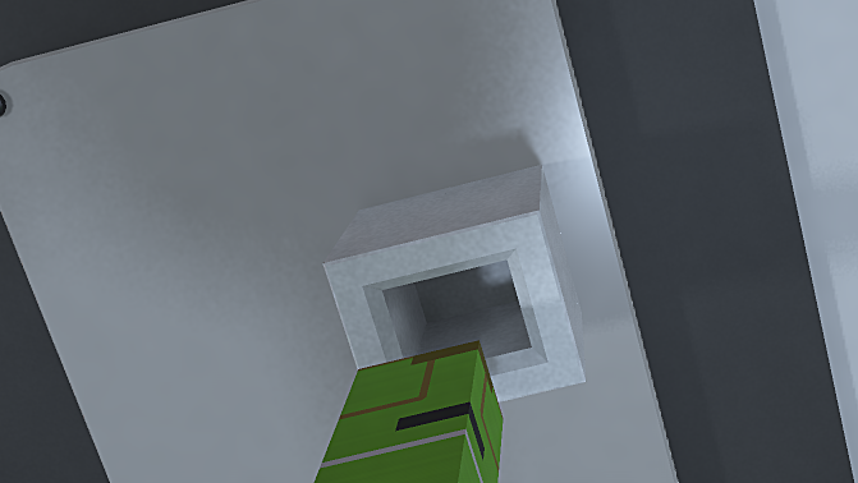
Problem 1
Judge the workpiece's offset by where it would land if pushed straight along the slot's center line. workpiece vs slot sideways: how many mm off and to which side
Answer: 0.9 mm, left
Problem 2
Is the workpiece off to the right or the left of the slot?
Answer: It's off to the left.
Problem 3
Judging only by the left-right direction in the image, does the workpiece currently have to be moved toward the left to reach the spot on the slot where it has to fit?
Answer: No
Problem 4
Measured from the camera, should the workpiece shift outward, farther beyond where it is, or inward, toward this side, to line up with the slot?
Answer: Inward
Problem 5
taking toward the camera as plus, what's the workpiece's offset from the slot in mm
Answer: -5.8 mm
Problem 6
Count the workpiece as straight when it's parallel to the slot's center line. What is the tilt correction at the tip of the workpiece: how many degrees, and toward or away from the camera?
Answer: 1.8° away from the camera
